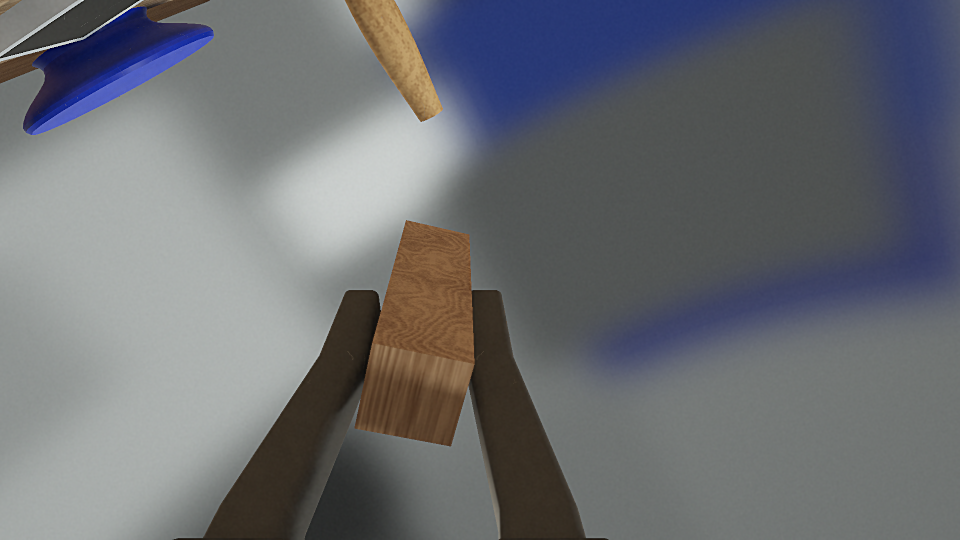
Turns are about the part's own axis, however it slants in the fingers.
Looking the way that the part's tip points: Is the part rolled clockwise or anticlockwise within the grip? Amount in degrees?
14.1° clockwise

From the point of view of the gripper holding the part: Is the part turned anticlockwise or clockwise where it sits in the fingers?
clockwise
